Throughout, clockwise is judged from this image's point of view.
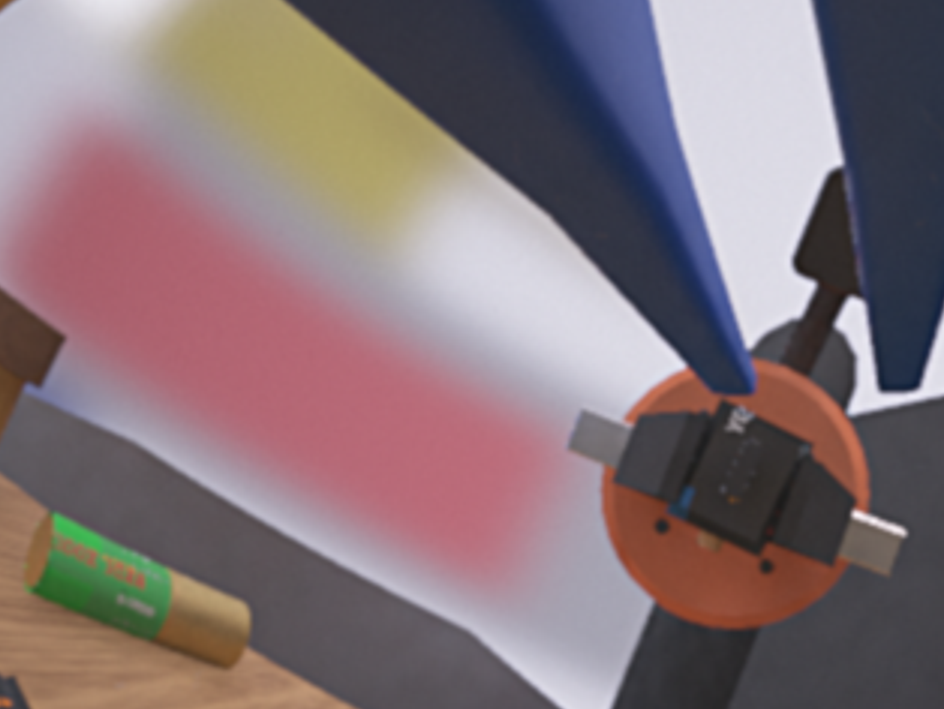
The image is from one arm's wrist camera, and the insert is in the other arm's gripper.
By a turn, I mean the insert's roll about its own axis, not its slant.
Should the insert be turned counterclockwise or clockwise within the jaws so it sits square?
Counterclockwise
